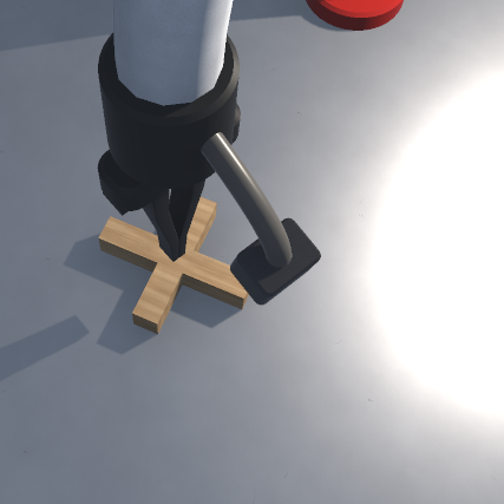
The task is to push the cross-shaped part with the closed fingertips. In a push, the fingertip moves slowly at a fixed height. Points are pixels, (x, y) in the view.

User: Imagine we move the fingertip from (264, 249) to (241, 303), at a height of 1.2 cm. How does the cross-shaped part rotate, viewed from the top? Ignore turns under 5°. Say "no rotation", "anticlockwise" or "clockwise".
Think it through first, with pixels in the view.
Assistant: In the view, it goes mostly down.
The center of mass is at (175, 262).
The push's line passes right of the center of mass.
Pushing down, right of the center of mass, turns it clockwise.
Answer: clockwise
